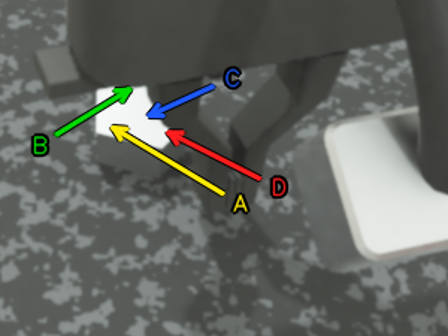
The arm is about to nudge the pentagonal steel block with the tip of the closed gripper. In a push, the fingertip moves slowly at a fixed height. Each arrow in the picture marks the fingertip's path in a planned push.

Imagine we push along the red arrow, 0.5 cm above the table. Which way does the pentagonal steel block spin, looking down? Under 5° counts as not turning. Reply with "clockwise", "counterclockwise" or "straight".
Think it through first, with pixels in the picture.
The push goes from (259, 178) to (169, 132).
In the picture, it goes mostly left.
The center of mass is at (141, 126). Projected to the push's height, it's at (141, 131).
The push's line passes above the center of mass.
Pushing left, above the center of mass, turns it counterclockwise.
Answer: counterclockwise
